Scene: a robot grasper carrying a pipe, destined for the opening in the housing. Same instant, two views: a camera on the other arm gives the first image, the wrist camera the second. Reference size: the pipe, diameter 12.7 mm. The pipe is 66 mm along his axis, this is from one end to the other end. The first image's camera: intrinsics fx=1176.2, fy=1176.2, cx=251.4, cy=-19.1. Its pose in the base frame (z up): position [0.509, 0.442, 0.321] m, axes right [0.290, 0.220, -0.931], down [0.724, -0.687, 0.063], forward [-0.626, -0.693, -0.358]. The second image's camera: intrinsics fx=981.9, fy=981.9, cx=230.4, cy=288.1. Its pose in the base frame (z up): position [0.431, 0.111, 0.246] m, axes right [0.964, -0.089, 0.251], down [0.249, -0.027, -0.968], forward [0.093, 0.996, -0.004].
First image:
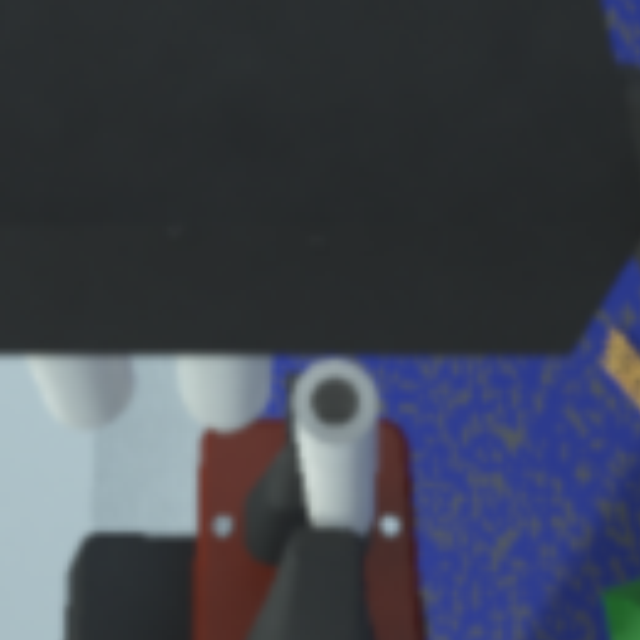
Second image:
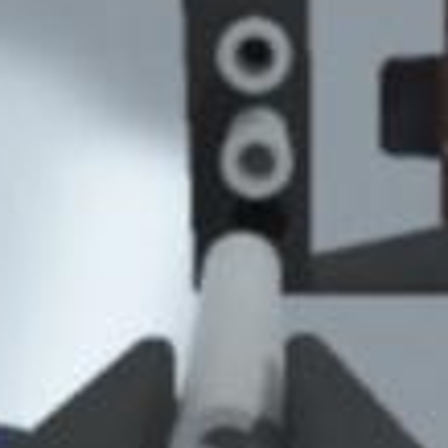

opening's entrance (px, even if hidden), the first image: [391, 251]
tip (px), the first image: [335, 401]
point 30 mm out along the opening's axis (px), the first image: [369, 349]
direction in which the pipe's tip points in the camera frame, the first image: [-0.08, -0.60, -0.80]
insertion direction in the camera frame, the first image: [0.00, -0.61, -0.80]
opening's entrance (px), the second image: [259, 221]
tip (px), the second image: [242, 269]
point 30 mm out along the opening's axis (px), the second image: [258, 248]
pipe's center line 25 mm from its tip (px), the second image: [237, 321]
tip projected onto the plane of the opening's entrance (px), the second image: [247, 209]
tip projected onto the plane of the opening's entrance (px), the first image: [365, 229]
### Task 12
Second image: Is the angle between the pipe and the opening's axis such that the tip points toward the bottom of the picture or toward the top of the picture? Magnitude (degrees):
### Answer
4° up
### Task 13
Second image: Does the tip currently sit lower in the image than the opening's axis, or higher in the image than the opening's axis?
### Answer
higher
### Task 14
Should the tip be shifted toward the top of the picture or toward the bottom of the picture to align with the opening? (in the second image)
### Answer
down
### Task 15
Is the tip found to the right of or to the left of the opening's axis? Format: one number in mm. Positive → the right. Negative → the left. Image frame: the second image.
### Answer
-2.7
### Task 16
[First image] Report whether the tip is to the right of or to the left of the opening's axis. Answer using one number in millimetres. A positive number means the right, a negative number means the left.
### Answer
-3.3
